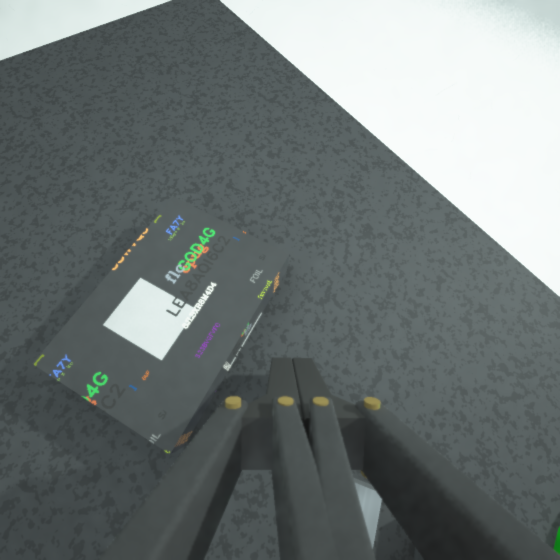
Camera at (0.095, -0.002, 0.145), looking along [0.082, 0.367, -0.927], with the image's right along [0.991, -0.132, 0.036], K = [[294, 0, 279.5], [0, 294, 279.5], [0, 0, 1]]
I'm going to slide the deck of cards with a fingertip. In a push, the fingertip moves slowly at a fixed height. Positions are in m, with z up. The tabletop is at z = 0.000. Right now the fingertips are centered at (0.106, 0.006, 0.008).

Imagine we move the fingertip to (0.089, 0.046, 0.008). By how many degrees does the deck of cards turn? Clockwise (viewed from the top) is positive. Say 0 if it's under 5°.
-21
